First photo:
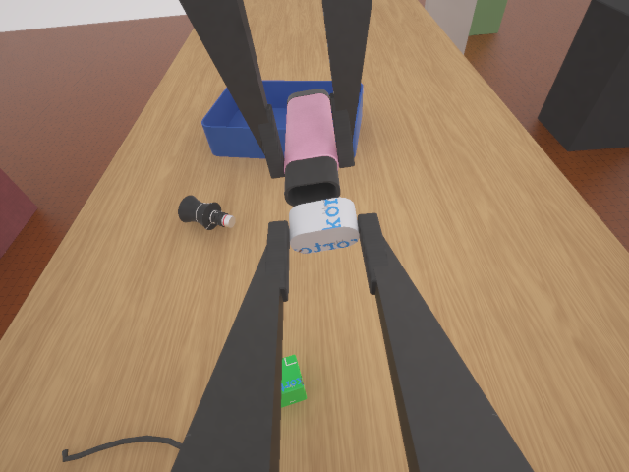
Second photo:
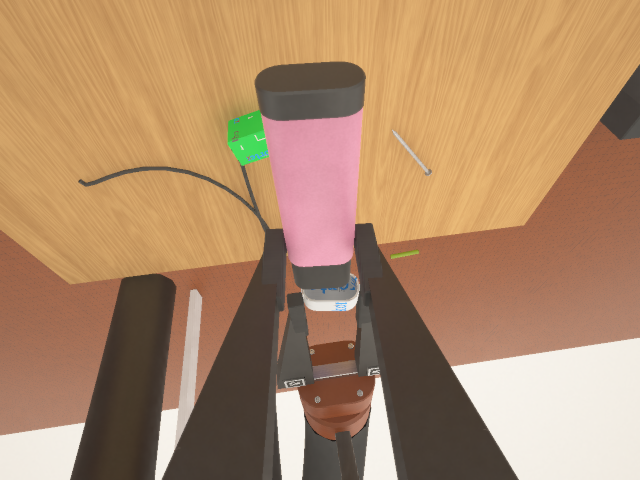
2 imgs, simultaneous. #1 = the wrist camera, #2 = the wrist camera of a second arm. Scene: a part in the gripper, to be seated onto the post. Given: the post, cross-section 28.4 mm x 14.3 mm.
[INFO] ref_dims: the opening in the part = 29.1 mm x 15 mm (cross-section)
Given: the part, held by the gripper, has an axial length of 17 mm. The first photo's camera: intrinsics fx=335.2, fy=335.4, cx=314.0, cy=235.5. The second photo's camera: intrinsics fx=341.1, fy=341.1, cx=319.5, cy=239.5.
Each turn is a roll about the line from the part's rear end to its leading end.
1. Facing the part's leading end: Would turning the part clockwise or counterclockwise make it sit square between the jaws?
Counterclockwise
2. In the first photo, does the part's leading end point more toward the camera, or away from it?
Away
